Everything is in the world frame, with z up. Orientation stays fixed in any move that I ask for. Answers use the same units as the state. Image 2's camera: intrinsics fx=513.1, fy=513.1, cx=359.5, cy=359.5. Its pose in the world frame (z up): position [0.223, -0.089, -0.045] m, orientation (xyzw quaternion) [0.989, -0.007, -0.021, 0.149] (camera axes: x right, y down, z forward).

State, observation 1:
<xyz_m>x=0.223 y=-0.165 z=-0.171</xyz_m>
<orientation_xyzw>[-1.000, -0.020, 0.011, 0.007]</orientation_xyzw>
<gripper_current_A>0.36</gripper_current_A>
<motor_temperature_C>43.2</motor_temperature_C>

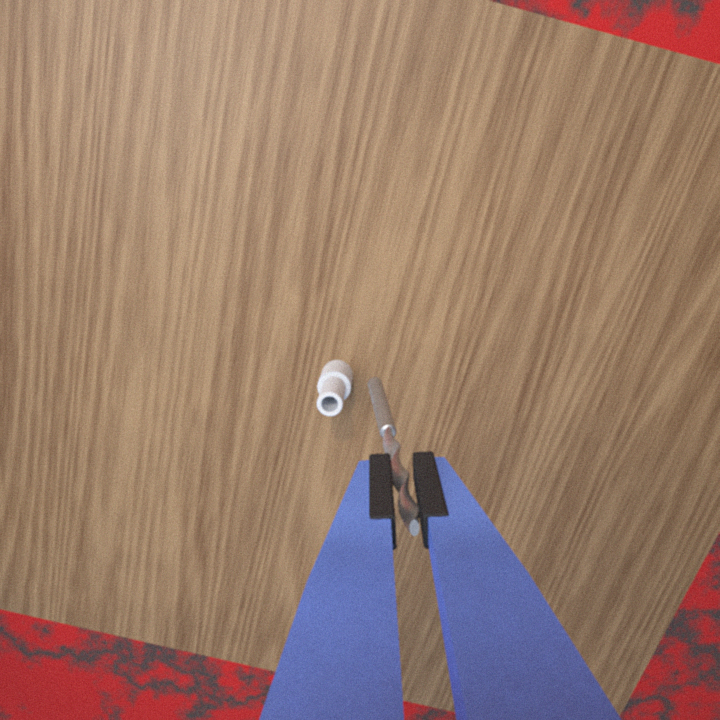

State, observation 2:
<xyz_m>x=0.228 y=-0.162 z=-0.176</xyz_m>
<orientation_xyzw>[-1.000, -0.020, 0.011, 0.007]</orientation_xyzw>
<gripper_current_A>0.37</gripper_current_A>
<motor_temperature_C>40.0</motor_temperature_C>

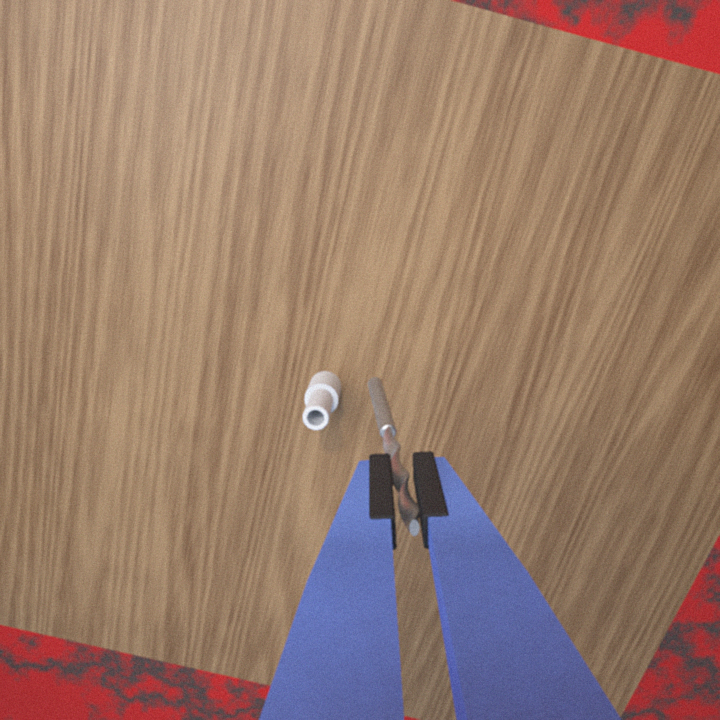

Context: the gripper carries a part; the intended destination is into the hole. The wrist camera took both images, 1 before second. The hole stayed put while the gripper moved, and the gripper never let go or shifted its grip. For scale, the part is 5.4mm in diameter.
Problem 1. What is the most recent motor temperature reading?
40.0 C
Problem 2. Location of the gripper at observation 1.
x=0.223 y=-0.165 z=-0.171
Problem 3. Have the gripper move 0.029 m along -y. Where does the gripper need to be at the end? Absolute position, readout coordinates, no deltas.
x=0.228 y=-0.191 z=-0.176
